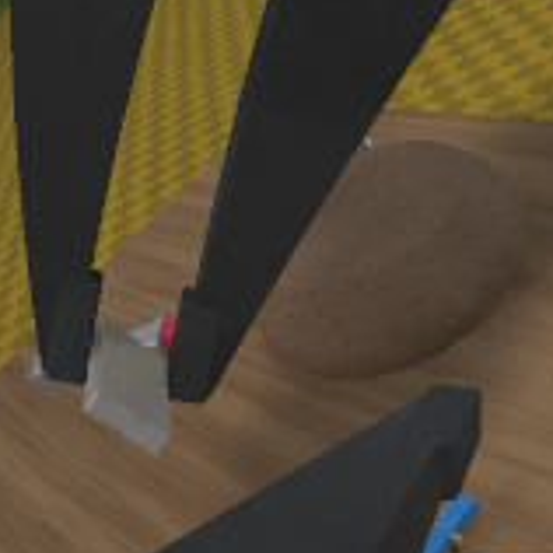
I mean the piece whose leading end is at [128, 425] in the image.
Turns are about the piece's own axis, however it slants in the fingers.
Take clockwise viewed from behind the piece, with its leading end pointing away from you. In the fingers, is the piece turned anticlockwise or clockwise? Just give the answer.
anticlockwise
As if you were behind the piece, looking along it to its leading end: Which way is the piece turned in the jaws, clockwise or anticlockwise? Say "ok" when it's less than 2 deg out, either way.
anticlockwise
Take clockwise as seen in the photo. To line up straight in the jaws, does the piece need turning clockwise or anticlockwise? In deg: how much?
anticlockwise, 26 deg
